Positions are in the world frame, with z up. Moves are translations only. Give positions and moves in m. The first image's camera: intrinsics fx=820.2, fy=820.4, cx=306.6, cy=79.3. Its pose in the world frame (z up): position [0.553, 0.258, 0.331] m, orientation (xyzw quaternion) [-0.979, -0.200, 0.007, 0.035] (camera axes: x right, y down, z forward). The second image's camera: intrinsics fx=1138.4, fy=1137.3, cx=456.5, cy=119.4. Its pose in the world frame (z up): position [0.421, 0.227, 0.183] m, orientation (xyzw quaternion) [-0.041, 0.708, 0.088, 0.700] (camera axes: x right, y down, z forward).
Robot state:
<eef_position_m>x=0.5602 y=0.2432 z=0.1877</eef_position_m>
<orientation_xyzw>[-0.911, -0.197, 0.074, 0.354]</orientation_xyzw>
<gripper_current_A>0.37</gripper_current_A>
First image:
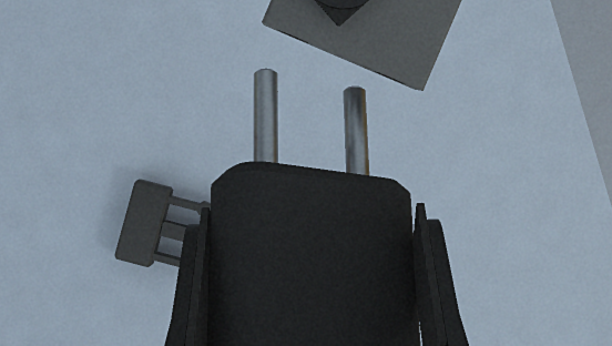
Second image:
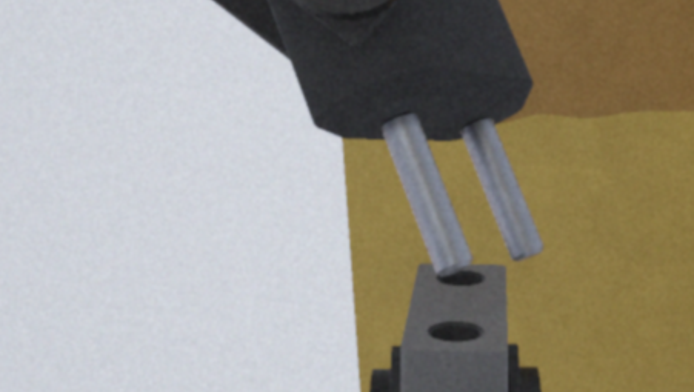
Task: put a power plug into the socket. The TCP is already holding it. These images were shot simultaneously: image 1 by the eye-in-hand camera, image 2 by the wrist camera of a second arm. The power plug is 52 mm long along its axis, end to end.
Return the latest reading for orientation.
[-0.911, -0.197, 0.074, 0.354]

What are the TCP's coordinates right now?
x=0.5602 y=0.2432 z=0.1877

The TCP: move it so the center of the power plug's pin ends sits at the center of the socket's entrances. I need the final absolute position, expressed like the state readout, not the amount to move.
x=0.5635 y=0.2489 z=0.1924

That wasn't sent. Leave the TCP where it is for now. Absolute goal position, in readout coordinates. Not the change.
x=0.5602 y=0.2432 z=0.1877
